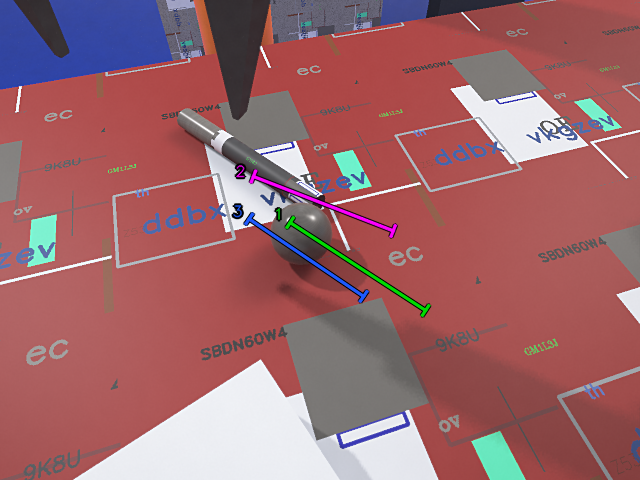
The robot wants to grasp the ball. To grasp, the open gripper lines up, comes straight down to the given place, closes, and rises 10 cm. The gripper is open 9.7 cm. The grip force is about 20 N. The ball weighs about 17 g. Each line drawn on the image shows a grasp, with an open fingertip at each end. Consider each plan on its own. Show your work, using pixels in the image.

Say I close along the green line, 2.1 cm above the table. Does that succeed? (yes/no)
Open fingertips: (290, 222) and (425, 310)
Way in: a finger hits the ball at (288, 208).
Answer: no

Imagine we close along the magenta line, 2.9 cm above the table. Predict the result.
Open fingertips: (253, 176) and (393, 230)
Way in: clear.
Between the pads: nothing. They close 0.1 cm to the side of it.
Answer: The fingers miss it, and close on air.
